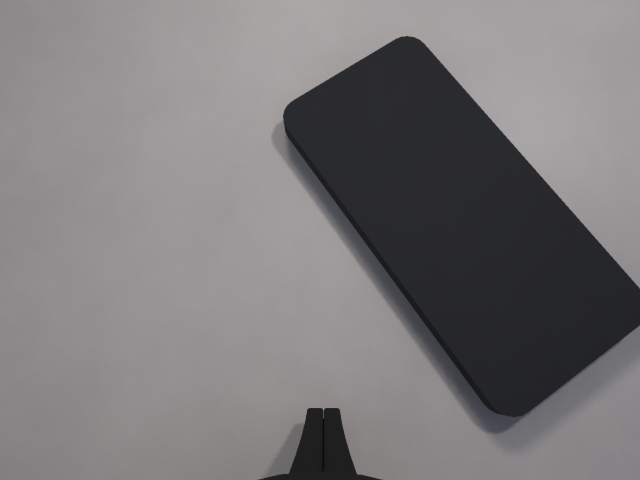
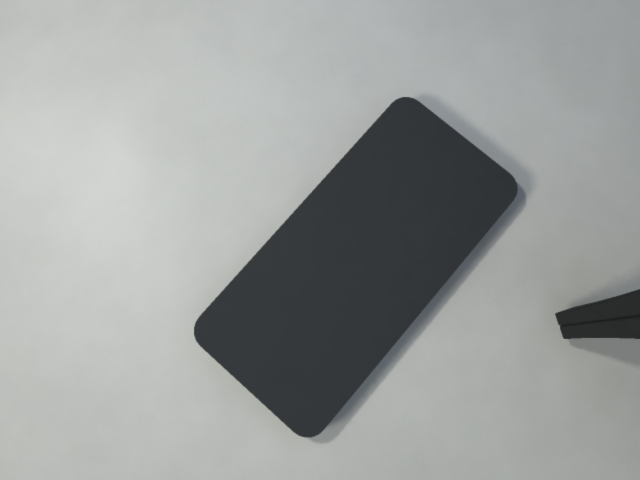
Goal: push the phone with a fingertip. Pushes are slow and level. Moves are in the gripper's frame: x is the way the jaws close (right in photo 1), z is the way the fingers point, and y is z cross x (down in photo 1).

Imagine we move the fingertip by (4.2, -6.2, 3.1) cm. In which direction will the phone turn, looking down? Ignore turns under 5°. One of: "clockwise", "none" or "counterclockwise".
none

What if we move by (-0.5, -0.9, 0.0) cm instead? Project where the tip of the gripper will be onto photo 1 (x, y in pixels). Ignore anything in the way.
(308, 403)

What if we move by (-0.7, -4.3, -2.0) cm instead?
(299, 332)
